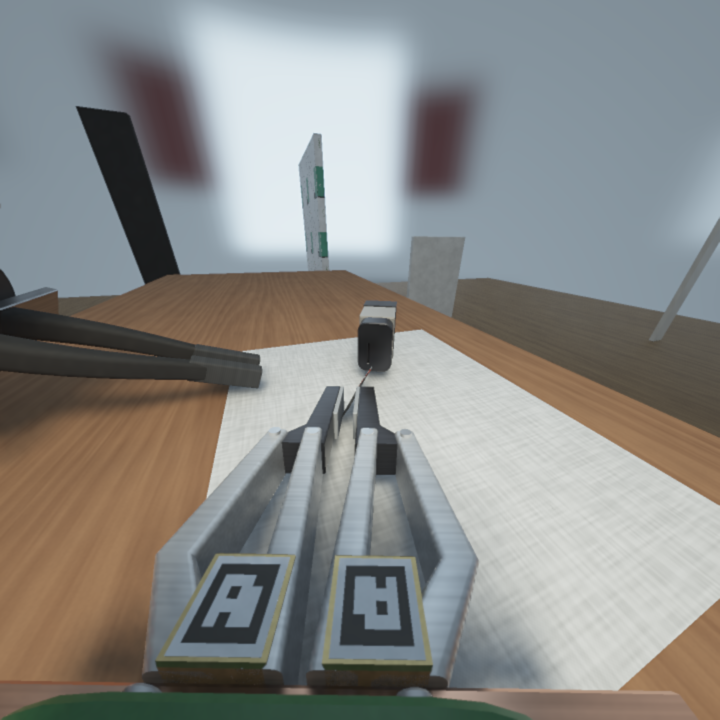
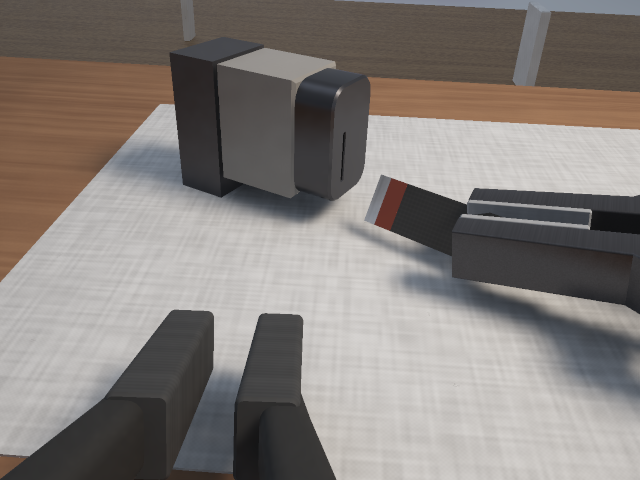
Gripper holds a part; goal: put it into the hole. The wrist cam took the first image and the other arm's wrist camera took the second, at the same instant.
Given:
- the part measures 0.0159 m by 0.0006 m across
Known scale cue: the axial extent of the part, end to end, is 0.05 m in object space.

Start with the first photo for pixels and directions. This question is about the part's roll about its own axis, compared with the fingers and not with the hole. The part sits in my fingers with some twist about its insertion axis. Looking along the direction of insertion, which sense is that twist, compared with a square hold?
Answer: Clockwise

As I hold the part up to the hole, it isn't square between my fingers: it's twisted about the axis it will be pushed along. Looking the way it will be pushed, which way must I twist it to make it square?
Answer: Counterclockwise

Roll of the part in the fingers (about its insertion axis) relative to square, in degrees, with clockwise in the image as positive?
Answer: 30°

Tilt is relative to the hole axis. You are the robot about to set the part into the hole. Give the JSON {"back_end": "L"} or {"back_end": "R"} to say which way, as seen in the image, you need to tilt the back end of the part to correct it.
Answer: {"back_end": "R"}

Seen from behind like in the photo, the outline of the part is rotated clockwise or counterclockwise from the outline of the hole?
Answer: clockwise

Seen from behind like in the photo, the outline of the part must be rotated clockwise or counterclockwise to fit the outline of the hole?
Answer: counterclockwise

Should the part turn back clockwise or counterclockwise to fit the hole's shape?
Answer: counterclockwise

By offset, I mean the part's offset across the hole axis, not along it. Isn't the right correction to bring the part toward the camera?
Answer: Yes
